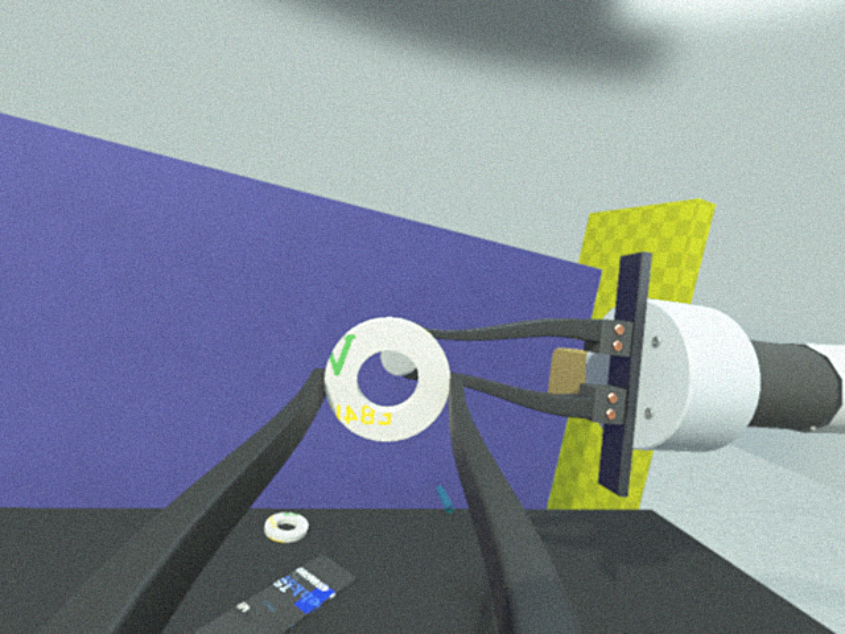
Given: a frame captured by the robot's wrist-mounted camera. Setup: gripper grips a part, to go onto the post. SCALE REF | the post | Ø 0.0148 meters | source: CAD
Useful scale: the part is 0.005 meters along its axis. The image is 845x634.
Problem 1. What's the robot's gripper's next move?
Tilt the part's rear end 6.3° left and 8.0° up in the image, pivoting on its leading end. Shift the part 2.1 mm right and 5.3 mm up in the image. Then guide it straight on.
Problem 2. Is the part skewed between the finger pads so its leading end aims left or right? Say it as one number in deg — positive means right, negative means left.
-6.7
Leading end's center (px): x=388, y=377
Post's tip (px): x=400, y=356
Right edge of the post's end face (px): x=419, y=356
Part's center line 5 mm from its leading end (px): x=388, y=381
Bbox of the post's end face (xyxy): [380, 337, 419, 375]
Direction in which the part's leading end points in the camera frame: [-0.09, -0.12, 0.99]
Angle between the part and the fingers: 13.4°
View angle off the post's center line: 6.0°
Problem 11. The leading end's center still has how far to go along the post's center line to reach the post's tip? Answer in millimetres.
Hard to tell when looking along the axis: probably 10 to 28 mm. A side view would help.
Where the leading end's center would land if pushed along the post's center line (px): x=394, y=370
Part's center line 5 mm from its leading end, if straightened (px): x=386, y=379
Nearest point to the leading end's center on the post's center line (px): x=394, y=361
